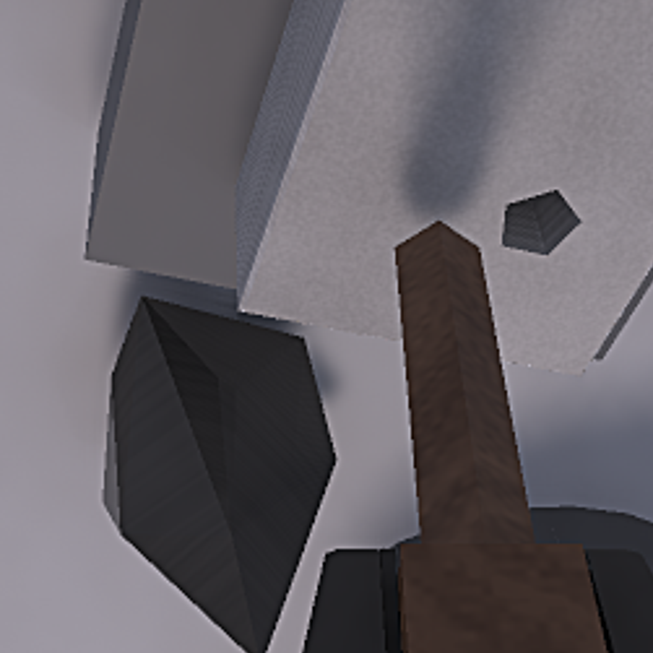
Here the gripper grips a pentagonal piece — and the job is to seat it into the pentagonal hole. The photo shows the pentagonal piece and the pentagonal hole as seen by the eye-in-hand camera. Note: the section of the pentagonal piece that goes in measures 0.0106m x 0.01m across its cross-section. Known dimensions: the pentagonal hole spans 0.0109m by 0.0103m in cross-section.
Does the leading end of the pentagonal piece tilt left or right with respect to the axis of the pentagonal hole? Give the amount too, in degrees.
1° right

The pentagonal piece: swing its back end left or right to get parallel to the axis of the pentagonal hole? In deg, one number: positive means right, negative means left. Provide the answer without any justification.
1

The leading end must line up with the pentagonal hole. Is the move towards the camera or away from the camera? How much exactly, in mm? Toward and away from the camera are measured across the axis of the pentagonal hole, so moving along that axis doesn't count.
5.6 mm away

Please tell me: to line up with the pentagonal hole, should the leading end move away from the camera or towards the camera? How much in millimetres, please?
5.6 mm away

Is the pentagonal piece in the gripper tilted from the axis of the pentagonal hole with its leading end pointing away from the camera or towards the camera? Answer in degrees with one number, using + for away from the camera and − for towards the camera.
8

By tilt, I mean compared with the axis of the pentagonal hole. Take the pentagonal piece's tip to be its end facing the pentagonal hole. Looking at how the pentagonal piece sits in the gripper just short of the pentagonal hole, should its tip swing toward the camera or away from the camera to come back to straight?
Its tip should swing 8° toward the camera.

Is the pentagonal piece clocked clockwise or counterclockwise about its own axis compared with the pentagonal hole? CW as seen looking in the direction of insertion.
Counterclockwise

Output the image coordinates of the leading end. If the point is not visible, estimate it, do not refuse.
(435, 256)

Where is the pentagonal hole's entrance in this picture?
(538, 224)

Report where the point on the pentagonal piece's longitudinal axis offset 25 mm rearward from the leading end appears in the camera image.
(452, 376)

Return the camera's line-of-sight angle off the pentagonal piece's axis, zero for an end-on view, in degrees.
32

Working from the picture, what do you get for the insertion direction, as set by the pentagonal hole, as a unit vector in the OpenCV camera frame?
[-0.06, -0.74, 0.67]

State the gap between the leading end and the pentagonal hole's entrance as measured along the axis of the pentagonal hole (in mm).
7.9

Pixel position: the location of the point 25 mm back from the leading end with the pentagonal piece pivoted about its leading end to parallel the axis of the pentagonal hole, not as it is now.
(462, 399)

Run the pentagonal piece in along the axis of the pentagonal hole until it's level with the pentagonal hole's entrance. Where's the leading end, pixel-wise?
(428, 217)

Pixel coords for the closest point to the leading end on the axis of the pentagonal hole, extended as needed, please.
(549, 263)
